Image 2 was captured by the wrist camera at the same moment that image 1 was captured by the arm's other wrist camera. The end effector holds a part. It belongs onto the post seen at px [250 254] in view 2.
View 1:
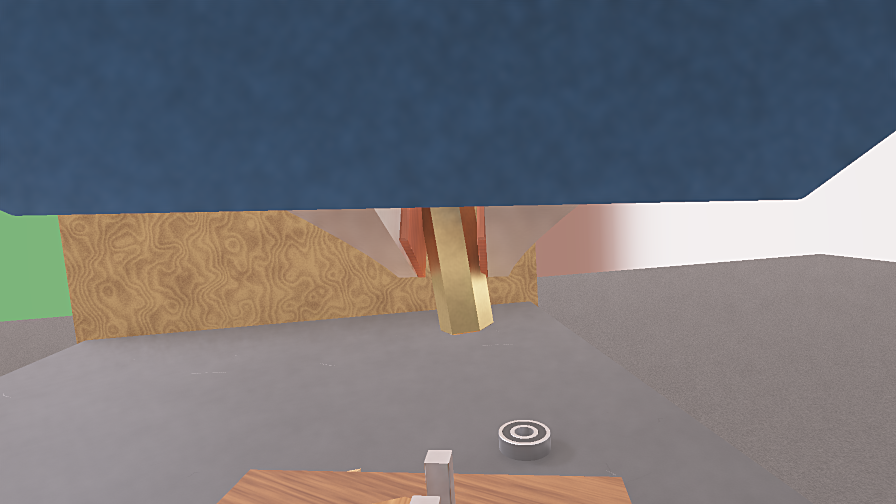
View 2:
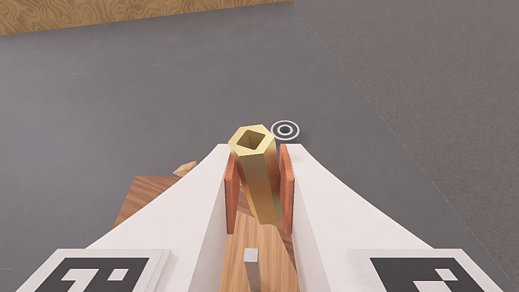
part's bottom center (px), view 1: (467, 327)
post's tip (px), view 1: (438, 456)
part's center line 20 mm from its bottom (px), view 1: (454, 251)
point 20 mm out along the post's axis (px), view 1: (433, 381)
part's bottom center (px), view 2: (268, 210)
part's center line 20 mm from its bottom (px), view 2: (261, 181)
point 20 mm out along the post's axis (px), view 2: (247, 236)
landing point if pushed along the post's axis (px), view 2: (269, 244)
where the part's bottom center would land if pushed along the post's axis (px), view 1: (474, 446)
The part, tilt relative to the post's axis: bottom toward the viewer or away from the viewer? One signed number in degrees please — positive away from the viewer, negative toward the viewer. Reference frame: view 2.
-1
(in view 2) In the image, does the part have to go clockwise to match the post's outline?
No.
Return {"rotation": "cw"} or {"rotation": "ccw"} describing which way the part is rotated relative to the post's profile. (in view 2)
{"rotation": "cw"}
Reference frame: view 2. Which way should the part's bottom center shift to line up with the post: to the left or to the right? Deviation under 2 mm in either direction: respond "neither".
left
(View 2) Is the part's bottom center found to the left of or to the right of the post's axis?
right
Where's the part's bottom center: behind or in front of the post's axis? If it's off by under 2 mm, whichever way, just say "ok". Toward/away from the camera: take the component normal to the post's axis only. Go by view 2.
behind
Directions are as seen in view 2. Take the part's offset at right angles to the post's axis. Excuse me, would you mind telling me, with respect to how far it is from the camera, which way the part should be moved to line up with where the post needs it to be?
Nearer the camera
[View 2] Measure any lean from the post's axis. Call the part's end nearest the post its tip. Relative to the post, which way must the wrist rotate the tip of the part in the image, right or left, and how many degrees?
Left, 6 degrees
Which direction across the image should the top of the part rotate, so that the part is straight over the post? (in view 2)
Right
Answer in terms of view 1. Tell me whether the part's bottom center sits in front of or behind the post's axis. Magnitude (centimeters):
0.39 cm behind
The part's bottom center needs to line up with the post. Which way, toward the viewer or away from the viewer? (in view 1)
toward
